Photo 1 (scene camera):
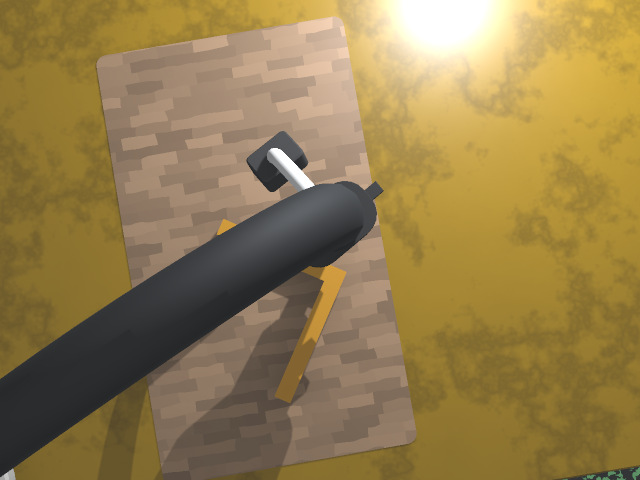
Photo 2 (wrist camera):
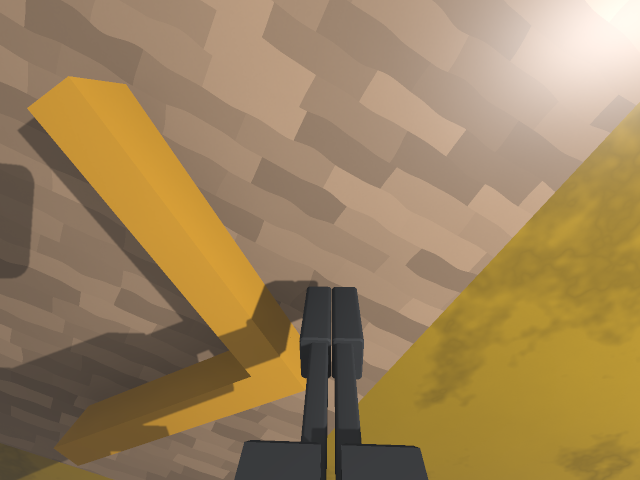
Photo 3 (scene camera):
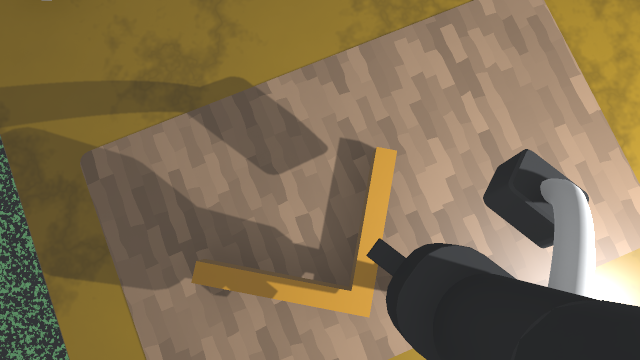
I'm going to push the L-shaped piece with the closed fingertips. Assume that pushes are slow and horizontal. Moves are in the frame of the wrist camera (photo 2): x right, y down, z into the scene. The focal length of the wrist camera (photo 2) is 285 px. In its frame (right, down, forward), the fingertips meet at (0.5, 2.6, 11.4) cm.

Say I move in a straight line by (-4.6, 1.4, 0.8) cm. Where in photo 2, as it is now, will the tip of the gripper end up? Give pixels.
(224, 333)

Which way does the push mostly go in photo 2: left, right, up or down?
left

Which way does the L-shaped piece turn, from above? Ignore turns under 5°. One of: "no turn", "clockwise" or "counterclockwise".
no turn

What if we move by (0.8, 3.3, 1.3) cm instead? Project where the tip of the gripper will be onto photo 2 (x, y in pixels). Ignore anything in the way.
(347, 371)

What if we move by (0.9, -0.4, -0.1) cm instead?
(354, 293)

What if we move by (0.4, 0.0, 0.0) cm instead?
(342, 304)

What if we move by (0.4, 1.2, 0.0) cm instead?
(342, 334)

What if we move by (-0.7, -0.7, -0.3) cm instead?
(315, 289)
